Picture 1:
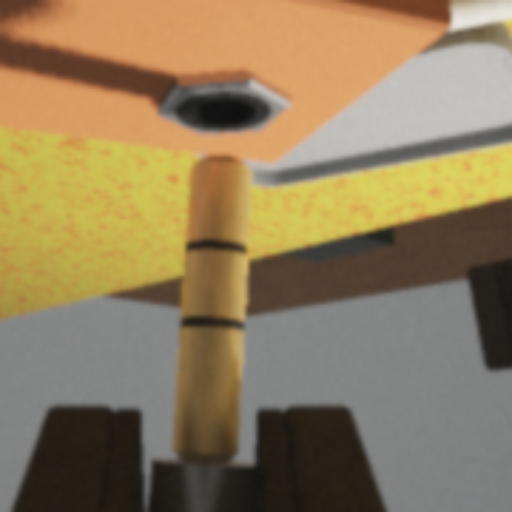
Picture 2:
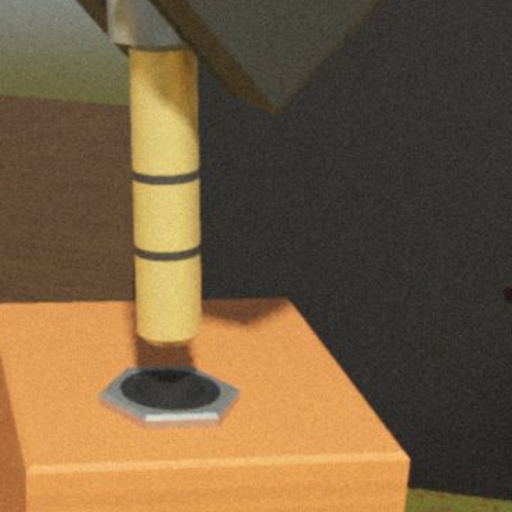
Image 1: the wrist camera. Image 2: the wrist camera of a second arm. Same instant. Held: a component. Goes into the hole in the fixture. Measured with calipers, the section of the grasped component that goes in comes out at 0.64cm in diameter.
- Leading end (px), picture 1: (221, 161)
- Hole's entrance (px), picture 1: (223, 112)
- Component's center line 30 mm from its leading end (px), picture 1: (204, 461)
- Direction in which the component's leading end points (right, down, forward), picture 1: [0.06, -0.97, 0.23]
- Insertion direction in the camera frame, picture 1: [0.00, -0.96, 0.27]
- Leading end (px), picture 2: (169, 339)
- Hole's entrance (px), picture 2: (170, 389)
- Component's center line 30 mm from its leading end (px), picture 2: (162, 36)
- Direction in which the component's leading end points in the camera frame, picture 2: [0.03, 0.95, 0.30]
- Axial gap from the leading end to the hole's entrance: 5 mm
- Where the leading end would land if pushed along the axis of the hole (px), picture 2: (166, 389)
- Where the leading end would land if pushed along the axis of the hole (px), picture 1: (220, 113)
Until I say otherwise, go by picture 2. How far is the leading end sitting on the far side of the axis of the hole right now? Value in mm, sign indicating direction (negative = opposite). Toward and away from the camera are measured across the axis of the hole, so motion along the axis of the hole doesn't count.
0
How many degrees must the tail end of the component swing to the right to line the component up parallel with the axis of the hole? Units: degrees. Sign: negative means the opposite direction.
4
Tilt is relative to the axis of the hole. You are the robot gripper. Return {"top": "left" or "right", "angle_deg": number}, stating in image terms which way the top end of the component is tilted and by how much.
{"top": "left", "angle_deg": 4}
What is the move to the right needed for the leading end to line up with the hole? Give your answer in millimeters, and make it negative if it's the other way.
0
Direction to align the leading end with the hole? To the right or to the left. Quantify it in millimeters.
0 mm
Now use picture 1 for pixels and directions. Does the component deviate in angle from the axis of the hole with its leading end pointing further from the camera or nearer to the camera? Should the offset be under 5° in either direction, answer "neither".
neither
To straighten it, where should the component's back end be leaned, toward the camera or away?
It should be leaned toward the camera.
